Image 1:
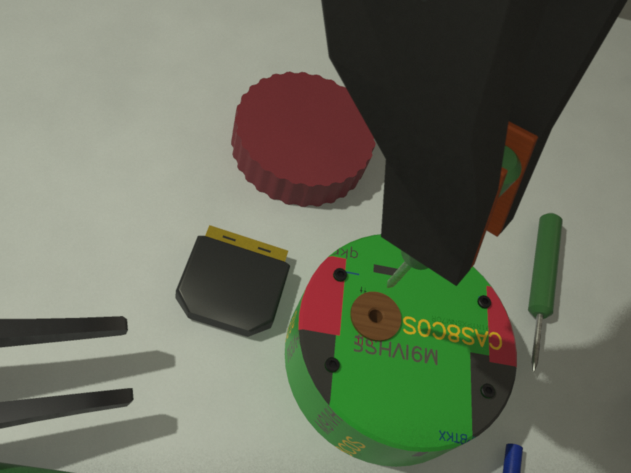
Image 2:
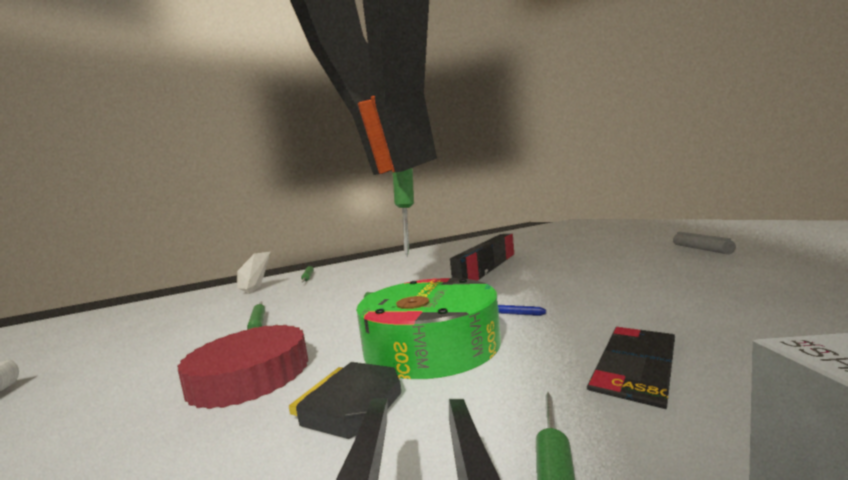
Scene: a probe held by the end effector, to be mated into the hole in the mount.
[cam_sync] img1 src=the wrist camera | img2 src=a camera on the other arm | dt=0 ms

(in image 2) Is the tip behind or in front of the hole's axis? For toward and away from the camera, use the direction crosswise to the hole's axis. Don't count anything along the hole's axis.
in front
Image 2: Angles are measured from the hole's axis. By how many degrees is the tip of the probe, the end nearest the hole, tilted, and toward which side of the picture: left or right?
4° to the left
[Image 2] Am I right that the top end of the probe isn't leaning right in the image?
No
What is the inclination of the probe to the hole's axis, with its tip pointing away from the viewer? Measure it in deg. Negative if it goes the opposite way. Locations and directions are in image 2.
1
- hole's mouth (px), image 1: [376, 315]
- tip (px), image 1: [387, 287]
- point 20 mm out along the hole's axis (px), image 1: [395, 290]
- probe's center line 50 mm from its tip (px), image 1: [454, 212]
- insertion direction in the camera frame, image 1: [-0.21, 0.48, 0.85]
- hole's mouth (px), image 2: [412, 301]
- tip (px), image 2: [407, 257]
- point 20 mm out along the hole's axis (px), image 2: [408, 263]
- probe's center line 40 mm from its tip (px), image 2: [402, 174]
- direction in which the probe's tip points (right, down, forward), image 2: [0.05, 0.99, 0.16]
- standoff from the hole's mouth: 24 mm
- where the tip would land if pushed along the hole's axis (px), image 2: [412, 303]
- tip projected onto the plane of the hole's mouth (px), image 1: [365, 317]
